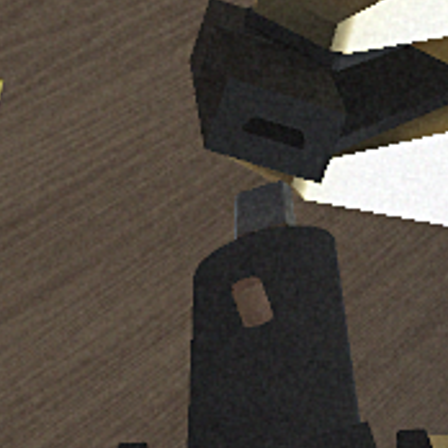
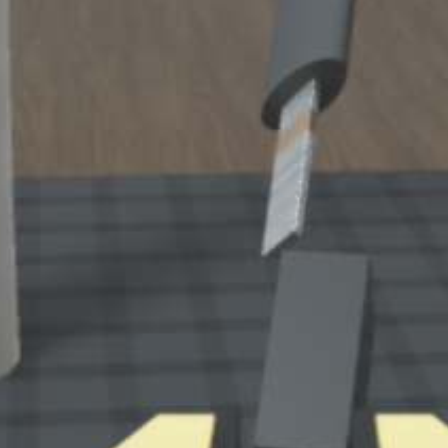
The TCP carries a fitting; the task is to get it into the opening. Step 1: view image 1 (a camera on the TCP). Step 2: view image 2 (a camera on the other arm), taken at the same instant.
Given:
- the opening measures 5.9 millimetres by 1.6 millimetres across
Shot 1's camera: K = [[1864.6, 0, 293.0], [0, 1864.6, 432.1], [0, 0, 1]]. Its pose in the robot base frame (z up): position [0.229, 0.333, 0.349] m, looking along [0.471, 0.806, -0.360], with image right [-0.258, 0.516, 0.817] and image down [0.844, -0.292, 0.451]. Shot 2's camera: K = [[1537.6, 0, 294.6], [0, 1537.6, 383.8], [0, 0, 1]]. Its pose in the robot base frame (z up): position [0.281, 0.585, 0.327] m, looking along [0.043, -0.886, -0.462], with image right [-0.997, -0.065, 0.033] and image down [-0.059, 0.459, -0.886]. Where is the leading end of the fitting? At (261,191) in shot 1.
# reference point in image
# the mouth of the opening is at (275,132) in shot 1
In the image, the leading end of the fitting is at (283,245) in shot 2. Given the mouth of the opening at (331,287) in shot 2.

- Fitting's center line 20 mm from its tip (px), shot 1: (265,281)
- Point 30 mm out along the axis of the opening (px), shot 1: (312,261)
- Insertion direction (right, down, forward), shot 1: [-0.10, -0.46, 0.88]
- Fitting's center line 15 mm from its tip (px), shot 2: (302,101)
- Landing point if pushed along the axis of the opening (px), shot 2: (277,285)
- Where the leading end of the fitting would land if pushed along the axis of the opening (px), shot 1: (257,176)

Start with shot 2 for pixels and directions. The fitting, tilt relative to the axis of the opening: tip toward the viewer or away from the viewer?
Toward

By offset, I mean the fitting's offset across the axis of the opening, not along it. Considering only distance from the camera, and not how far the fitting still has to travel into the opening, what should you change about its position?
Move it closer to the camera

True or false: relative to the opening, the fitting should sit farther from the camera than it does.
False

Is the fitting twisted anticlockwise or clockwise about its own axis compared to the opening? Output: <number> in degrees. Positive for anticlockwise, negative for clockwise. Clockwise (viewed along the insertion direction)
+36.8
